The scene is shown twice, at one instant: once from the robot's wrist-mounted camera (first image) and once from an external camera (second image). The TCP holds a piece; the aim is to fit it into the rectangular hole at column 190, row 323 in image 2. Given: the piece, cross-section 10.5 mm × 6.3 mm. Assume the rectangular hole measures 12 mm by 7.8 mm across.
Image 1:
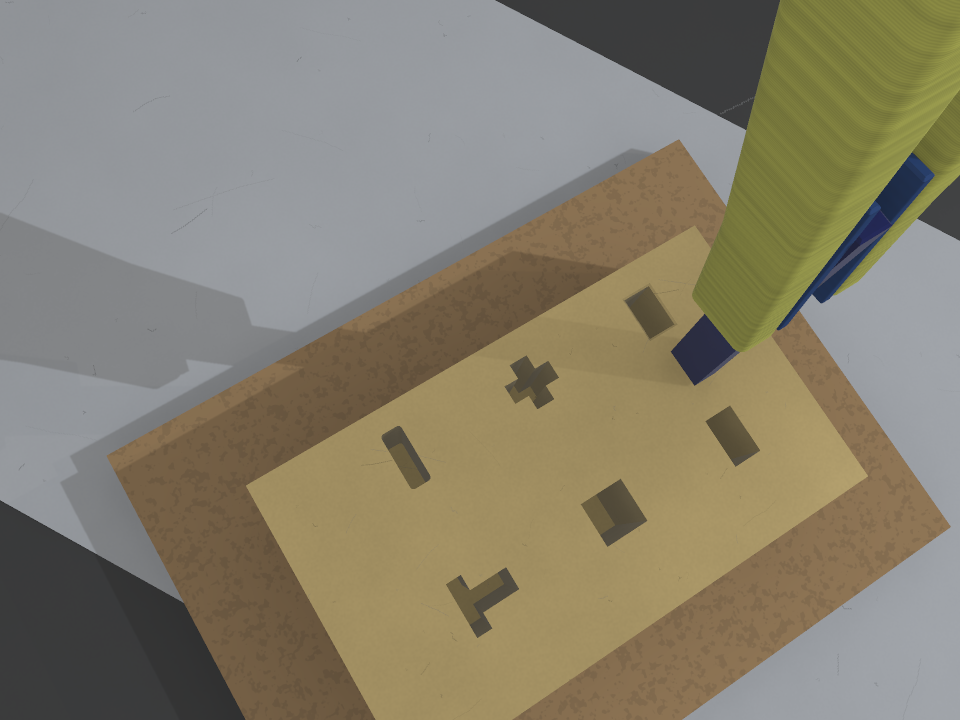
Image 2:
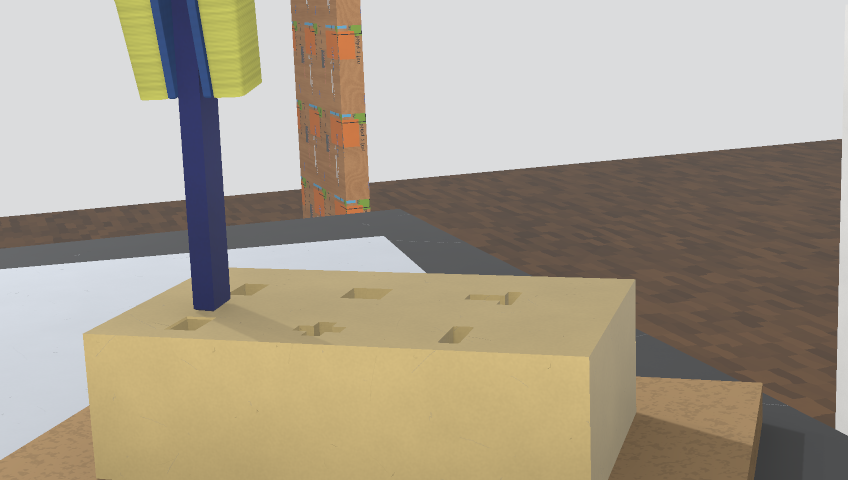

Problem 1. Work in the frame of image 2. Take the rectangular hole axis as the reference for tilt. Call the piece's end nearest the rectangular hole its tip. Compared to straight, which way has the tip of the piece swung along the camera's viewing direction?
Away from the camera

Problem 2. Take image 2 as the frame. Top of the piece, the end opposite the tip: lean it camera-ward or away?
Away

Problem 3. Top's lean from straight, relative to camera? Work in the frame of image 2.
4° toward the camera.

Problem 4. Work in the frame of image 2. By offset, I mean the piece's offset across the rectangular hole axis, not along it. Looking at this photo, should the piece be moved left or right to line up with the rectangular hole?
It should be moved left.

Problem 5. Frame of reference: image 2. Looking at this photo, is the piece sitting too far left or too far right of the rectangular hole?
It's sitting too far right.

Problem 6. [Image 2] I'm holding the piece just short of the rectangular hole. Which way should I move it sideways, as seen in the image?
Left.

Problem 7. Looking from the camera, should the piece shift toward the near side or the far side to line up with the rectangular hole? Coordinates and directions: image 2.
Near side

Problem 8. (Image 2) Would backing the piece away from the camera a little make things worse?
Yes
